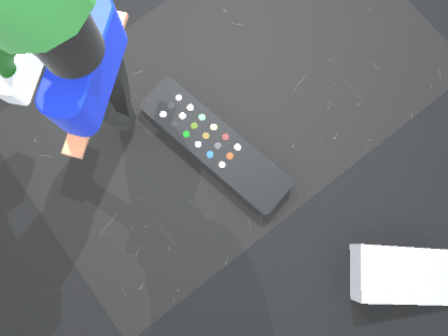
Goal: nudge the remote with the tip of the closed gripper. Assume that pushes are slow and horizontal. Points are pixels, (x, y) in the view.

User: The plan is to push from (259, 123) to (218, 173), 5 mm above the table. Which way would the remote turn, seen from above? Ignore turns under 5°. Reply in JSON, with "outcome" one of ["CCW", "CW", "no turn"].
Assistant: {"outcome": "CW"}
